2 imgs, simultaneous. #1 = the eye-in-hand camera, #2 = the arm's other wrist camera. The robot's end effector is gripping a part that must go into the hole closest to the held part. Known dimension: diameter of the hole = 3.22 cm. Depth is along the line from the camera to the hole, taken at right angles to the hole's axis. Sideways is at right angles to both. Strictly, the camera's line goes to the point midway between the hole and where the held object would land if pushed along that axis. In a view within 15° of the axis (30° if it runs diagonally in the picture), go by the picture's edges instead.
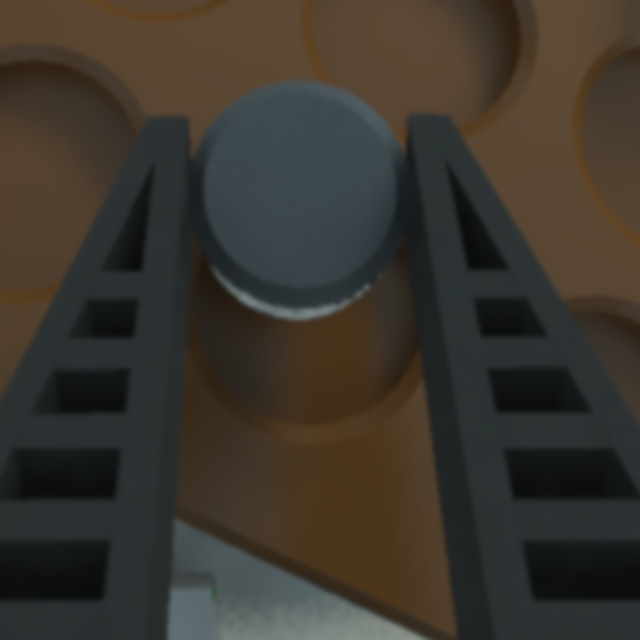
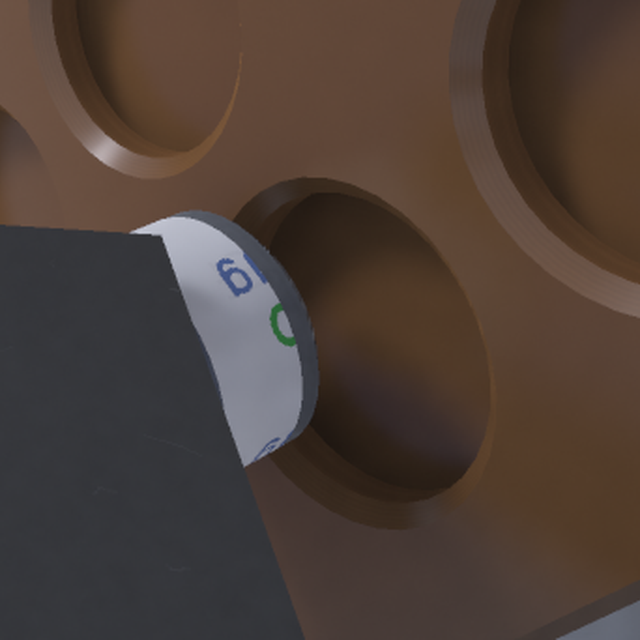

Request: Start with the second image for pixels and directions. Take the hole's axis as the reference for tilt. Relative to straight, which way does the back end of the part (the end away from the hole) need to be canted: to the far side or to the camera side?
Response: Camera side

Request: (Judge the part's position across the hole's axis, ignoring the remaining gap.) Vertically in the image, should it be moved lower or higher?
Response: Lower

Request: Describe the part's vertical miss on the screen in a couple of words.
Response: Too far up

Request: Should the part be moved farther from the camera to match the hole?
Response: No

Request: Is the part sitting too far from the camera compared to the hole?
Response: Yes

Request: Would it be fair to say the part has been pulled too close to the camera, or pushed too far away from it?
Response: pushed

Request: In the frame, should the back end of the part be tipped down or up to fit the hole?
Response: up
